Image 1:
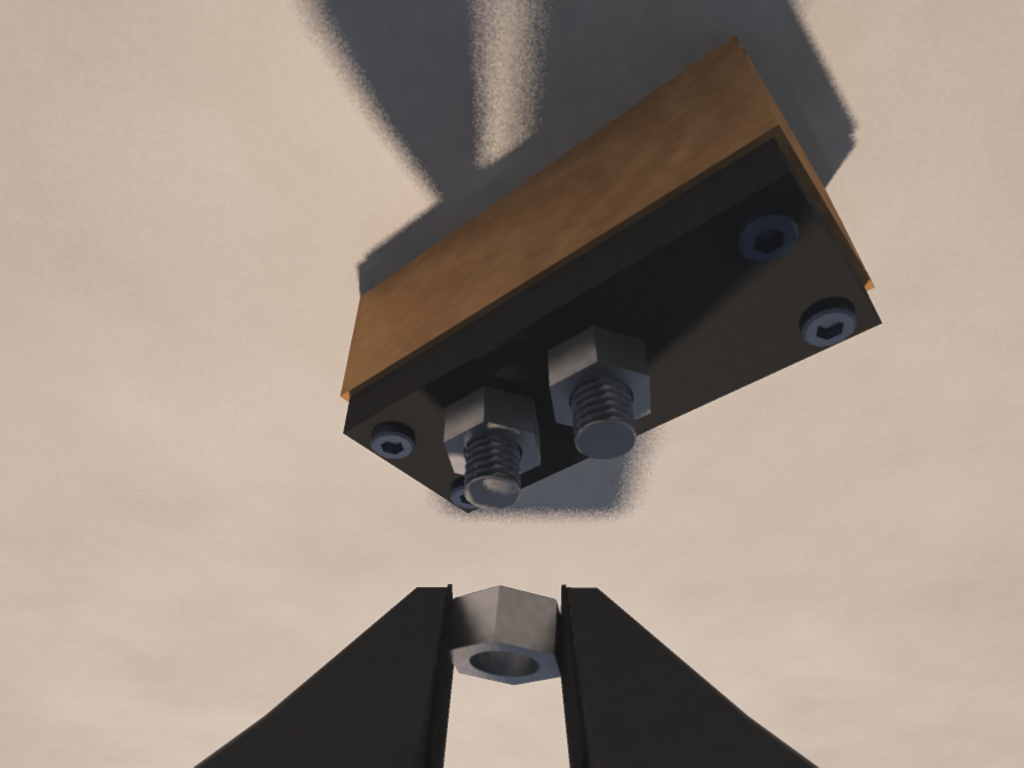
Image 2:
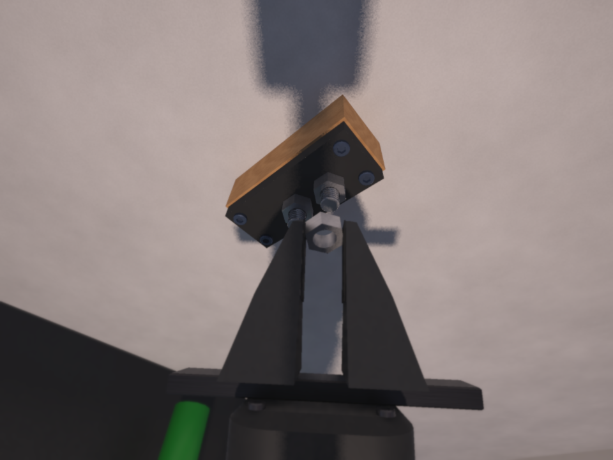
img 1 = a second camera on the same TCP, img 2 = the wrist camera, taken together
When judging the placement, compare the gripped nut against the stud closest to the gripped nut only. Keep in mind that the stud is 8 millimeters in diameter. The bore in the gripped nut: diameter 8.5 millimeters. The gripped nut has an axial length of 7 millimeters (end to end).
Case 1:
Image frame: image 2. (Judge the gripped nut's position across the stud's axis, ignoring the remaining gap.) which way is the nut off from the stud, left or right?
left
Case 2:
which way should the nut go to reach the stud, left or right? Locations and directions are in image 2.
right
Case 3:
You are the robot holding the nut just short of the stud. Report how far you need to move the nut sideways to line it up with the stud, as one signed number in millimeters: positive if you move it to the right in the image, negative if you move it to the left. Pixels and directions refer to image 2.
+2 mm
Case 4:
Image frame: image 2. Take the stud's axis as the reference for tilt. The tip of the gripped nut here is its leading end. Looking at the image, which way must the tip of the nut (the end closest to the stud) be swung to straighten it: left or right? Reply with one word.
right
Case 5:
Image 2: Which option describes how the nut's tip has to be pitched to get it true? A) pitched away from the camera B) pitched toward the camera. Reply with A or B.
B
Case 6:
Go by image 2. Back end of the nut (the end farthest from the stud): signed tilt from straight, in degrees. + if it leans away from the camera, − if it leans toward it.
-3°
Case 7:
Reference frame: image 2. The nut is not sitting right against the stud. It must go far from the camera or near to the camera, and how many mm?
Far from the camera, by 2 mm.
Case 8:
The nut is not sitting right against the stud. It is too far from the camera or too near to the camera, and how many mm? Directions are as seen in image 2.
Too near to the camera, by 2 mm.
